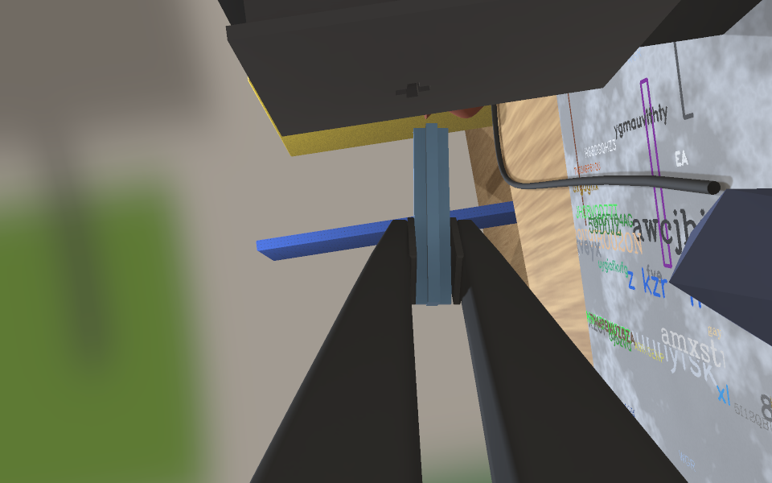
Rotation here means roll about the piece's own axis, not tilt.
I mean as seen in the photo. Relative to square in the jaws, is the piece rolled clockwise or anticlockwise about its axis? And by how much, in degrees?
0°
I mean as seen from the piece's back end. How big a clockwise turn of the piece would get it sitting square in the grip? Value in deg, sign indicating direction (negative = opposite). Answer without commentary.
0
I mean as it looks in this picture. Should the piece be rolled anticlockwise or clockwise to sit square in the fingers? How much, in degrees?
0°
